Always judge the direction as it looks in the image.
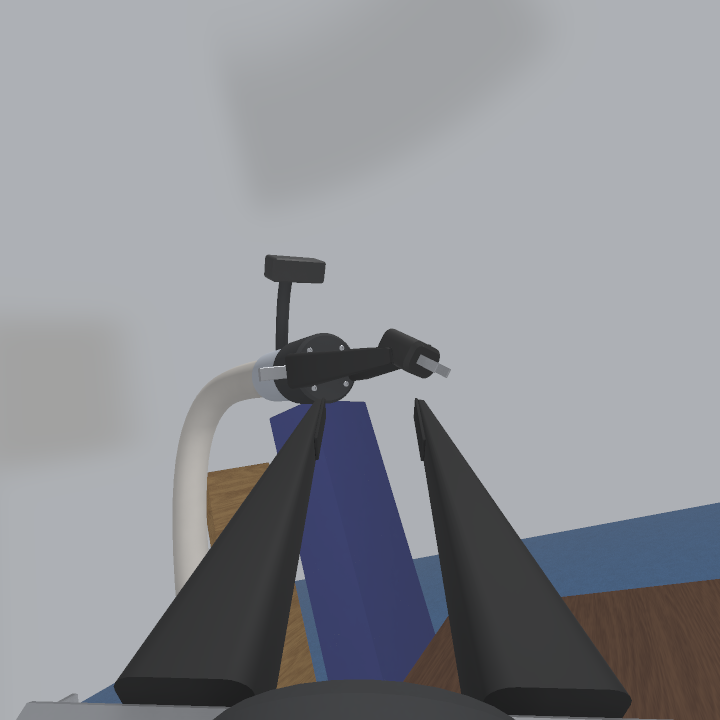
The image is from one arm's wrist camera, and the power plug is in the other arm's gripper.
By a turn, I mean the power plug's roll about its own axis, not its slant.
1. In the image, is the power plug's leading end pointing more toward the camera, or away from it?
Toward

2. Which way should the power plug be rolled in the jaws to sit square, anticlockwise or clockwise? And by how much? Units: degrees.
Anticlockwise, 22°
